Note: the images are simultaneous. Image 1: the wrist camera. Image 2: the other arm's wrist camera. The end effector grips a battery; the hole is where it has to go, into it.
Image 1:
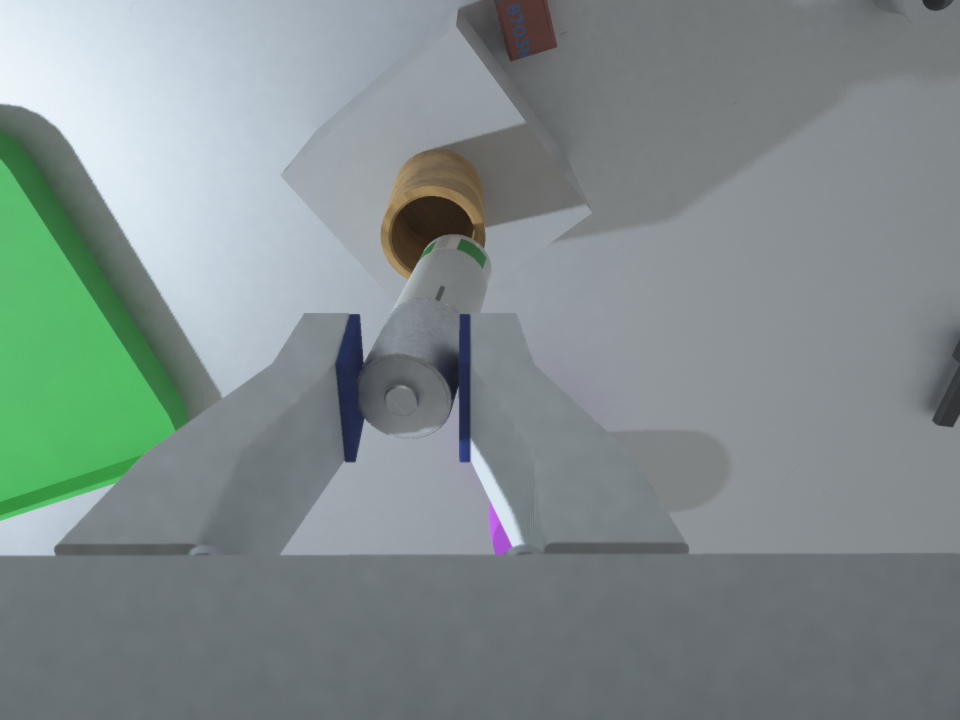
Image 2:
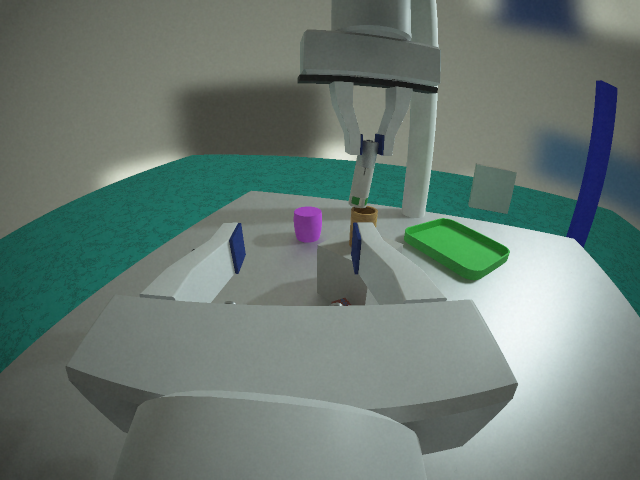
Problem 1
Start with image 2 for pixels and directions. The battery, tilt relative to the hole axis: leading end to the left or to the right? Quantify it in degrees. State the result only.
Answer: Left, 7°

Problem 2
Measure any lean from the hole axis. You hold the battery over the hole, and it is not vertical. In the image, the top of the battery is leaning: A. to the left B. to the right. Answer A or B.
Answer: B
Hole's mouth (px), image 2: (364, 209)
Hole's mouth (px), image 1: (433, 237)

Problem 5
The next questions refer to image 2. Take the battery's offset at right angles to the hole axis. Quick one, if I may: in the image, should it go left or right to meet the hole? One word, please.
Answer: right

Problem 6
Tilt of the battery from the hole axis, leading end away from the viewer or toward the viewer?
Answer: Toward

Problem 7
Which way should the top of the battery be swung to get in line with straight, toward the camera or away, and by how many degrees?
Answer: Toward the camera, 2°
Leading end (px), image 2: (357, 205)

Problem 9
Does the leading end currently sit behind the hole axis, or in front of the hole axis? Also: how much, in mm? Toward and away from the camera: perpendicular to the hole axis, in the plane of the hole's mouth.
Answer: Behind, 5.1 mm

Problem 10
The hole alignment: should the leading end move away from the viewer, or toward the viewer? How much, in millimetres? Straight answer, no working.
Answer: Toward, 5.1 mm
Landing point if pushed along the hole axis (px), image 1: (456, 264)
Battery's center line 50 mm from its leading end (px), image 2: (366, 156)
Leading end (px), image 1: (455, 268)
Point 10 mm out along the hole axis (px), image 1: (431, 251)
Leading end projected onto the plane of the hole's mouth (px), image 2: (356, 207)

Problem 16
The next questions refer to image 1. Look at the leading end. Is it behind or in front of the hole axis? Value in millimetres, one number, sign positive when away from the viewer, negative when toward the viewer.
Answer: 6.7
